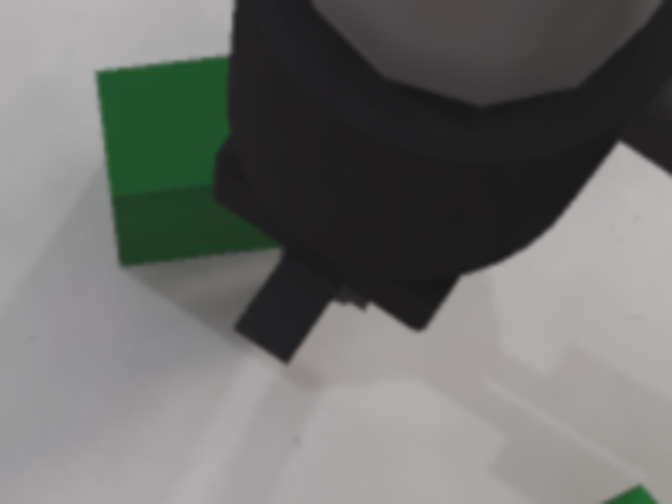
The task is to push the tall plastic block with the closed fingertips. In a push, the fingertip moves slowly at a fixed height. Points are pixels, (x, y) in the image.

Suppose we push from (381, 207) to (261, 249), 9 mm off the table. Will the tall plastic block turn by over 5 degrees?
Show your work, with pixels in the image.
In the image, it goes mostly left.
The center of mass is at (205, 163). Projected to the push's height, it's at (204, 190).
The push's line passes below the center of mass.
Pushing left, below the center of mass, turns it clockwise.
Answer: Yes.
